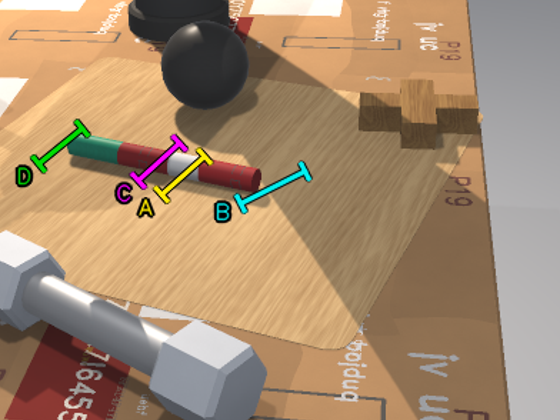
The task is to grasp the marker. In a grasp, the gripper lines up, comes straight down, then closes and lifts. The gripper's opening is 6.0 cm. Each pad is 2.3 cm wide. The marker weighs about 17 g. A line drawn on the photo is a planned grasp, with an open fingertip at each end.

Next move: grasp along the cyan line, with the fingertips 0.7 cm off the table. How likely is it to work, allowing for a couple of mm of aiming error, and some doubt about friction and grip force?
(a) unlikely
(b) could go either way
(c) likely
a
